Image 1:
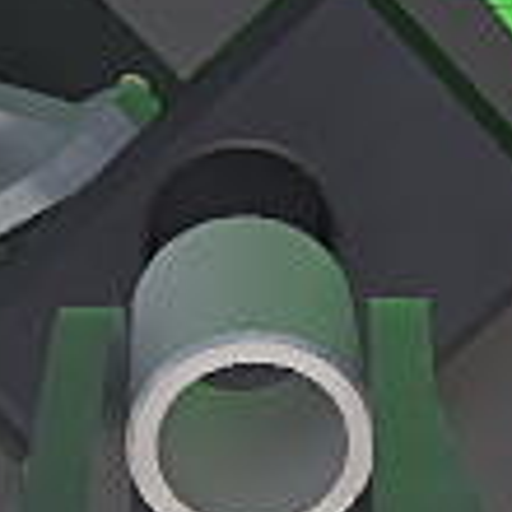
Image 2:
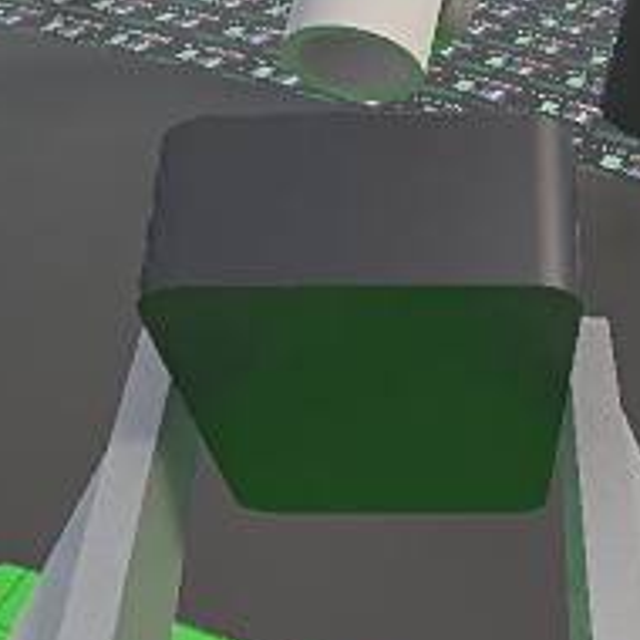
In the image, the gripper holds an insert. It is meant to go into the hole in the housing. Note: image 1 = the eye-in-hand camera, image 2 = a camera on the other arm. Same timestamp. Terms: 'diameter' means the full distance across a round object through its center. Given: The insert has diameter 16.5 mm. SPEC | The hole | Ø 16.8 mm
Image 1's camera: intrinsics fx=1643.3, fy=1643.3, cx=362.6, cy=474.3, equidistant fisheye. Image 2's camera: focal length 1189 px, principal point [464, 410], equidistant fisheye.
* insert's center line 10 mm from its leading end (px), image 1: [247, 382]
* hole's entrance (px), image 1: [241, 239]
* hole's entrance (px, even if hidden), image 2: [336, 265]
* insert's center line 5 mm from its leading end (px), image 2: [361, 28]
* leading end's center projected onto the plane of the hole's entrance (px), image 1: [231, 255]
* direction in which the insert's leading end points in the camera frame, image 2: [-0.17, 0.96, -0.24]
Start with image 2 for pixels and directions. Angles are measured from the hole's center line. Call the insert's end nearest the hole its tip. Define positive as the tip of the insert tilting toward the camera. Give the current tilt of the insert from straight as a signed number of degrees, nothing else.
-11
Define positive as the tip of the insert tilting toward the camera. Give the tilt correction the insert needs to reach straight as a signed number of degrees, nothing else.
11
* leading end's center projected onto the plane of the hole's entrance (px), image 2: [339, 256]
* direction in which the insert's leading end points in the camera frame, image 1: [-0.10, -0.53, 0.84]
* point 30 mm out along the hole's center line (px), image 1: [256, 312]
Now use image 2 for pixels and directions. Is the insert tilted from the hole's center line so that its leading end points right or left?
left
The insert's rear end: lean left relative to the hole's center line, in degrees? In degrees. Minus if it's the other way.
-9
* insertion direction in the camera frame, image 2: [0.00, 0.92, -0.40]
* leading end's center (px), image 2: [351, 65]
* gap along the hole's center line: 25.3 mm
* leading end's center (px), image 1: [242, 317]
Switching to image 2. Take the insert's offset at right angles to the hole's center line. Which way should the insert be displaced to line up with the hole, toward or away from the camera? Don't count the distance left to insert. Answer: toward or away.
away
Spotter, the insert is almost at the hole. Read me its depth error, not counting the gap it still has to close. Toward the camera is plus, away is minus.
+1.7 mm
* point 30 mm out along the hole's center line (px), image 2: [351, 43]
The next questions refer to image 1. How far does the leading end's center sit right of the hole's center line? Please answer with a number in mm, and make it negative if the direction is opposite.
-0.9
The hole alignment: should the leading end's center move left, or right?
right
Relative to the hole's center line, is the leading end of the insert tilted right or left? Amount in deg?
0 deg
